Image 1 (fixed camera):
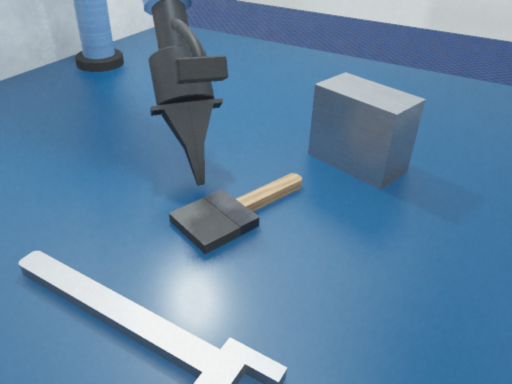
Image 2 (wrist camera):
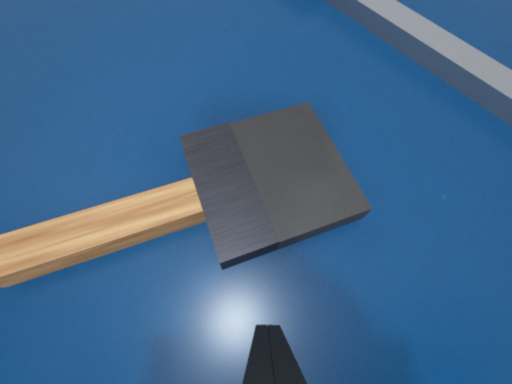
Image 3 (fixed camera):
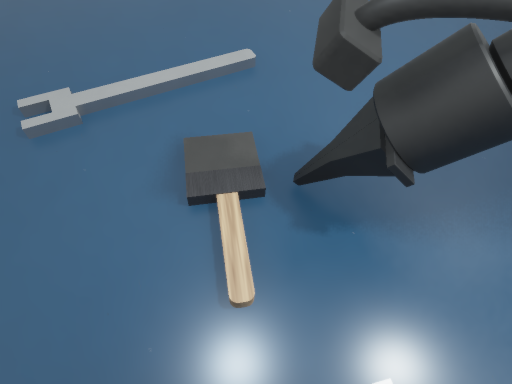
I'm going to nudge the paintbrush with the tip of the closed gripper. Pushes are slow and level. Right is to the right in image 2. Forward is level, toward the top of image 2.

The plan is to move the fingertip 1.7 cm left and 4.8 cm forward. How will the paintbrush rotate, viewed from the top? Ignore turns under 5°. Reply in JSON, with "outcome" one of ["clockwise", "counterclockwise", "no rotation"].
{"outcome": "no rotation"}

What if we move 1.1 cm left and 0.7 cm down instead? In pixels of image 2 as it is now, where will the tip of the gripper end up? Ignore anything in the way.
[239, 331]
